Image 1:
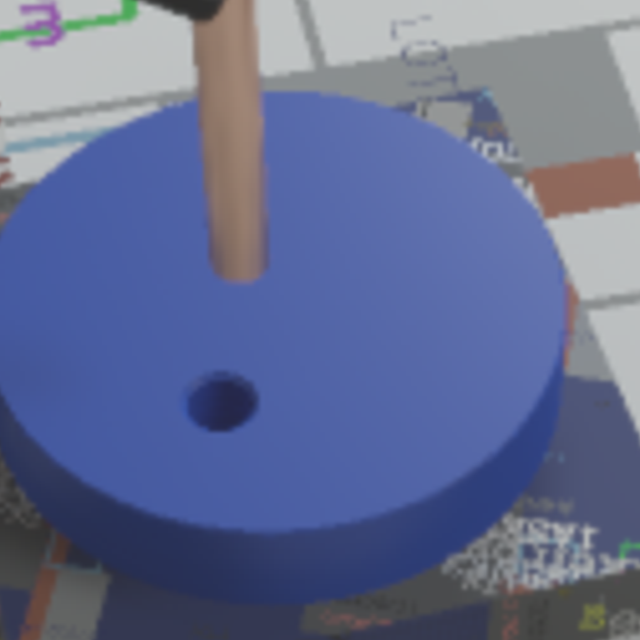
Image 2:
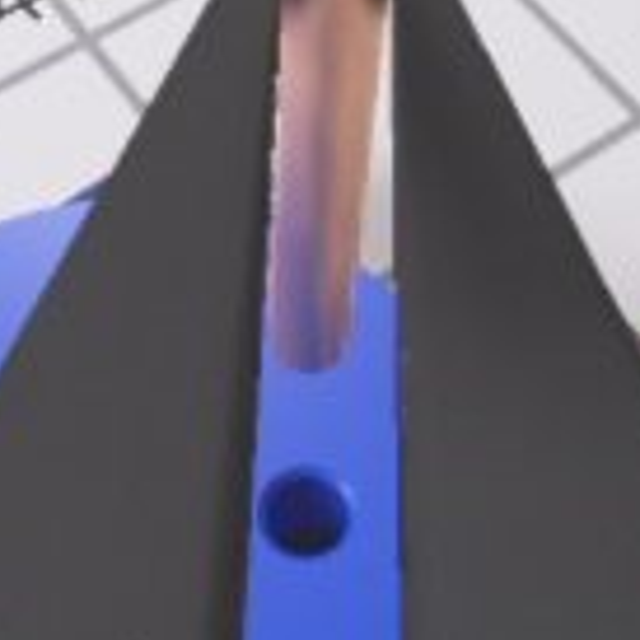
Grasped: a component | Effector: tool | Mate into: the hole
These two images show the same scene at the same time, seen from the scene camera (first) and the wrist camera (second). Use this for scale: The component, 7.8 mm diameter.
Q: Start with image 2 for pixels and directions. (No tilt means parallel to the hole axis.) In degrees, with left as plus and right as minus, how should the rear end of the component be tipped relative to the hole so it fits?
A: +2°

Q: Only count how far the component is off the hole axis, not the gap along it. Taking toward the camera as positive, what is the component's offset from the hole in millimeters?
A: -4 mm
